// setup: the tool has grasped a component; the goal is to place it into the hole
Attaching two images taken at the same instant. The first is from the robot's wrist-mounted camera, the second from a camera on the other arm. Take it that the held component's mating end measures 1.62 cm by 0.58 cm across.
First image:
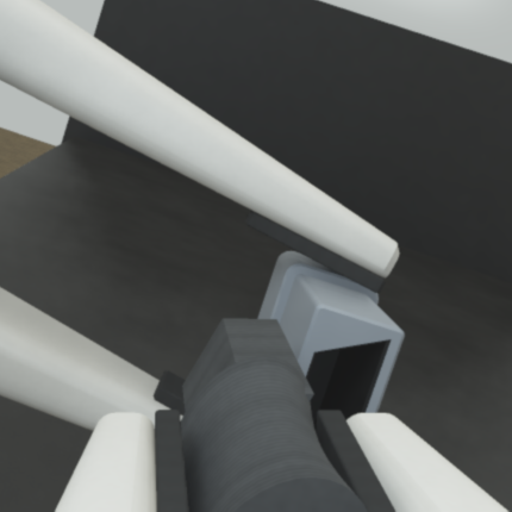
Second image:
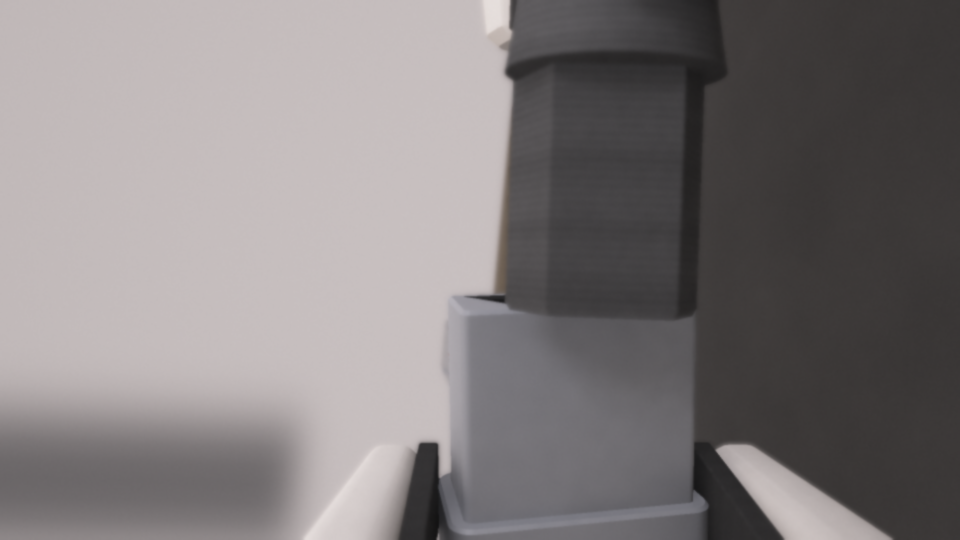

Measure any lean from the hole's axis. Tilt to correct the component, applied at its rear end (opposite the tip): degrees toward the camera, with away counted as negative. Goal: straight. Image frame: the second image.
6°
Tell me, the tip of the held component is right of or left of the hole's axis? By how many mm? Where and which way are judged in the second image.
Right, 3 mm
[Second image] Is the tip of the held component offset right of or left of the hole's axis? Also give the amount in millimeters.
Right, 3 mm
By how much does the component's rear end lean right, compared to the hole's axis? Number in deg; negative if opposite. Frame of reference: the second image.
+2
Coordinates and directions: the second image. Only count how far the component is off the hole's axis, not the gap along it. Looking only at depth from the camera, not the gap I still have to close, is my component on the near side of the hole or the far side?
It's on the near side.
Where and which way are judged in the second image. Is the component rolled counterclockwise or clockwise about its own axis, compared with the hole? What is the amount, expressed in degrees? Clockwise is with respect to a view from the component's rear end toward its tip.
Clockwise, 12 deg
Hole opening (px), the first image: (331, 405)
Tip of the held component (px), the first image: (222, 361)
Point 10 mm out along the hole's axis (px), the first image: (347, 437)
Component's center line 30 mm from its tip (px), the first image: (254, 492)
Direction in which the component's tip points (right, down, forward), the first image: [0.00, -0.17, 0.99]
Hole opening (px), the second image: (566, 298)
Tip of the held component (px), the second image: (605, 315)
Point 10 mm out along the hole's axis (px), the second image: (566, 200)
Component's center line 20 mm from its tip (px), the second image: (613, 67)
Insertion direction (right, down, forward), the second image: [0.01, 0.99, 0.10]
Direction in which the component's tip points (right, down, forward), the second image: [-0.03, 1.00, 0.01]
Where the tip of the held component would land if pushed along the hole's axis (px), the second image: (605, 323)
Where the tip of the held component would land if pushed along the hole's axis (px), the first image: (222, 359)
